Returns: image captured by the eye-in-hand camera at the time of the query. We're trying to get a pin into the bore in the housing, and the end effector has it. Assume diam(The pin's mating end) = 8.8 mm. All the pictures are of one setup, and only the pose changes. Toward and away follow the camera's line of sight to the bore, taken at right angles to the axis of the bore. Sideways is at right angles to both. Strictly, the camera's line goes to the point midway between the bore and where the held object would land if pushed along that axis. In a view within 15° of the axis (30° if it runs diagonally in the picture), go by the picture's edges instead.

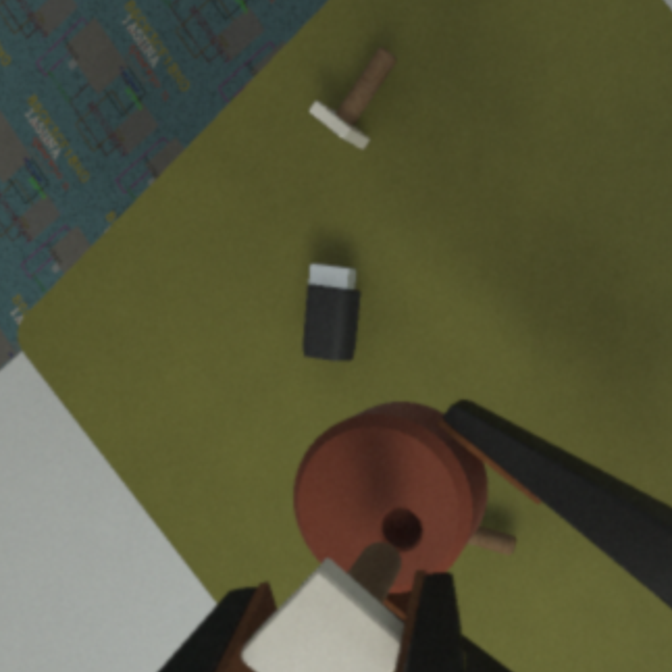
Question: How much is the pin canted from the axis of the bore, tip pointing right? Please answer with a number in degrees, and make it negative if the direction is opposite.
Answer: -7

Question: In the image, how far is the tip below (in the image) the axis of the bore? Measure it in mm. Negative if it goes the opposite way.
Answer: 3.5

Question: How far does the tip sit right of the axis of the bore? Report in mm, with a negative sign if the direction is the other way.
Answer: -0.9

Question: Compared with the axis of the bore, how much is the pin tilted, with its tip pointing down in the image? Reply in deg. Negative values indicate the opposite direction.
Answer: 1
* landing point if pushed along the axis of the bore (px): [397, 543]
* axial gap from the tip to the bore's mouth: 9.9 mm

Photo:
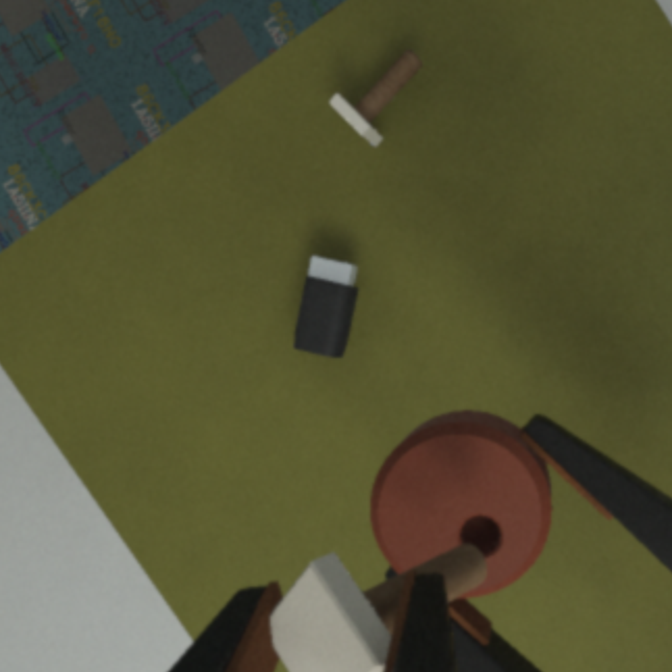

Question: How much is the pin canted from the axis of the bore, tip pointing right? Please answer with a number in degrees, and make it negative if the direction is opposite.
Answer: 31

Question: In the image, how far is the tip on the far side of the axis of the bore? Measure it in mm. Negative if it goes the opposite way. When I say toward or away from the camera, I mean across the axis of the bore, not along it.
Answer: 0.0

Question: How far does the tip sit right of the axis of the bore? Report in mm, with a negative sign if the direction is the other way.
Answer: 0.0

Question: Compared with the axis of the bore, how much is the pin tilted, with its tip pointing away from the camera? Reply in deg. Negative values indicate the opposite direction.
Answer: -11
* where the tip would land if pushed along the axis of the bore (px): [480, 535]
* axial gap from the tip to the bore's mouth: 17.1 mm

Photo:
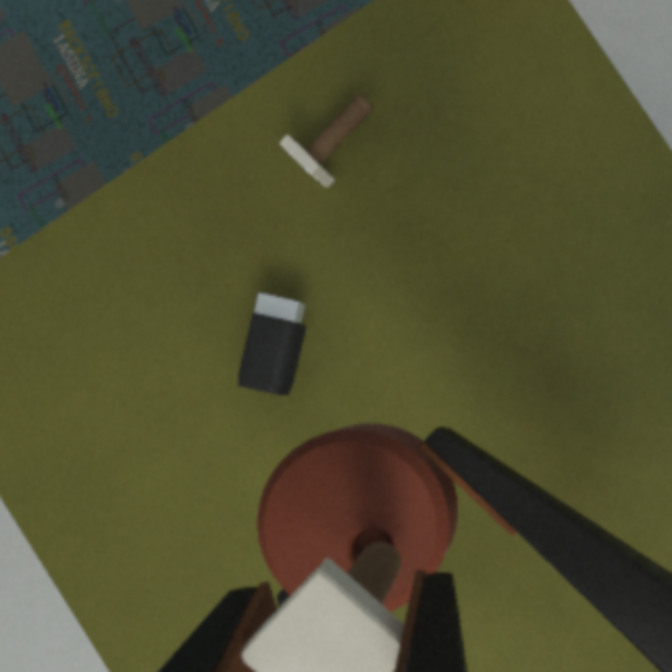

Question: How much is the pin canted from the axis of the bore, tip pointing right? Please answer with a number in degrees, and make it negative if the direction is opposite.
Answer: 0

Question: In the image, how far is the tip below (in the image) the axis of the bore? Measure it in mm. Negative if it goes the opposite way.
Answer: 1.1

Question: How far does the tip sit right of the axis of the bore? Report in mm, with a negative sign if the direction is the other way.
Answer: 3.1

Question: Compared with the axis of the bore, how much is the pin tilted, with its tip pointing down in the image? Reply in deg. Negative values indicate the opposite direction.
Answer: -5
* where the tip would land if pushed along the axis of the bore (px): [386, 555]
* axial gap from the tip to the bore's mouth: 4.5 mm

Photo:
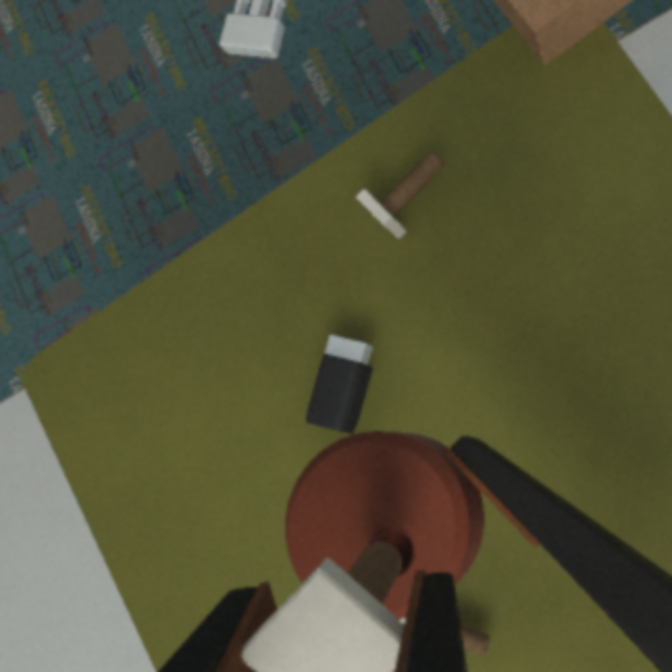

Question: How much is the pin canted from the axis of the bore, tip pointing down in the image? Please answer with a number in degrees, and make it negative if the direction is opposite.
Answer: -13

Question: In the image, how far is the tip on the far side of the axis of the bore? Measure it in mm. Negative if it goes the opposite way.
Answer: 1.1

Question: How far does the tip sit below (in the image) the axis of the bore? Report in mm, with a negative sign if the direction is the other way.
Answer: 0.9

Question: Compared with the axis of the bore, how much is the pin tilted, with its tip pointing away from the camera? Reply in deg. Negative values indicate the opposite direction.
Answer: 1
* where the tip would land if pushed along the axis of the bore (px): [388, 557]
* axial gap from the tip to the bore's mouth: 4.1 mm

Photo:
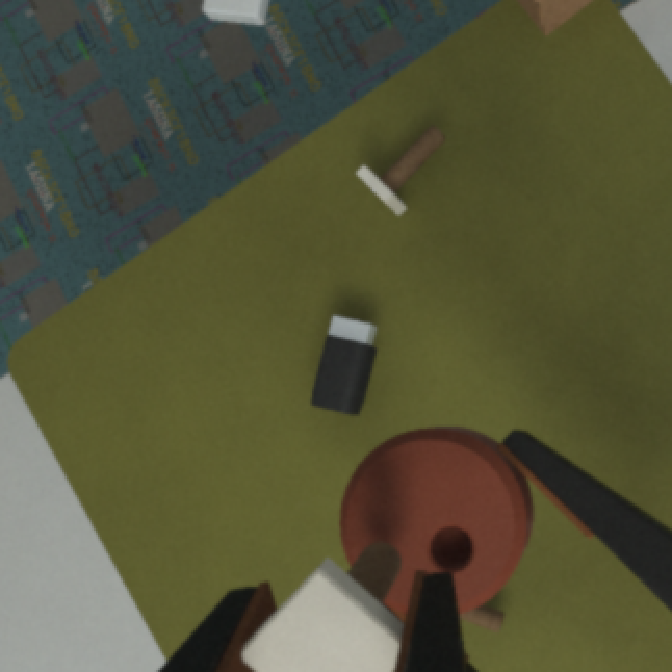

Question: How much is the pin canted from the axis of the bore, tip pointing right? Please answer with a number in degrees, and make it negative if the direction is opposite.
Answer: -4

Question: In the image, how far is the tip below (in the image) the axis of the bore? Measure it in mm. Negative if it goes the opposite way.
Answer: 1.6

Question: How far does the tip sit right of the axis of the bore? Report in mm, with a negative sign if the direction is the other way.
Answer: -13.4

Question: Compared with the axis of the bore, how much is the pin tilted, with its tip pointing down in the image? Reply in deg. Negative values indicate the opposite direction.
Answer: -9
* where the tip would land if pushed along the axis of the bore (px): [389, 554]
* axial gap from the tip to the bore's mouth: 6.1 mm

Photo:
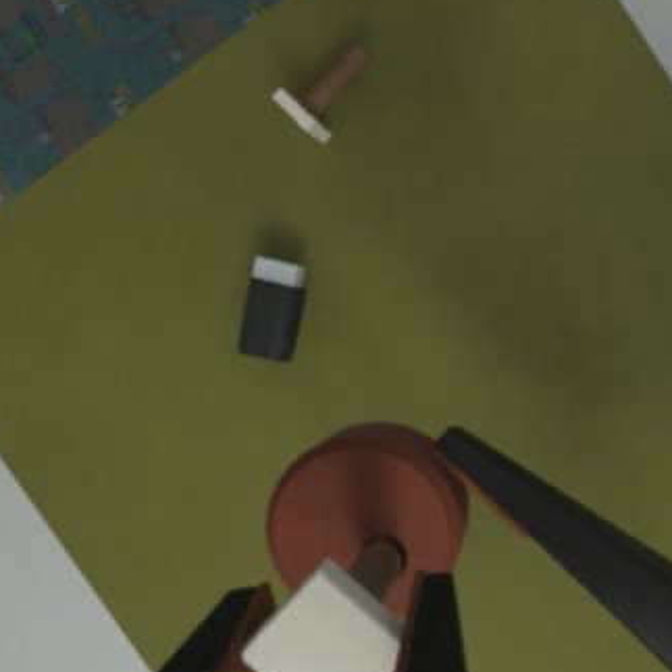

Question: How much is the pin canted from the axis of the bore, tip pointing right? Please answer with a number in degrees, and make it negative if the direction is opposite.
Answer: 0

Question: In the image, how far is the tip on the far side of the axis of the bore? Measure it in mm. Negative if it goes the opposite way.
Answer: 0.0

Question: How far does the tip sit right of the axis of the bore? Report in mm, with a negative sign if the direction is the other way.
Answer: 0.0

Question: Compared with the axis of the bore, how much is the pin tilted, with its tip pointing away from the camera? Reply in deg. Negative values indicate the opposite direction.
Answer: 0
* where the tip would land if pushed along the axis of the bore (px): [383, 557]
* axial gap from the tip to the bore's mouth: 1.7 mm
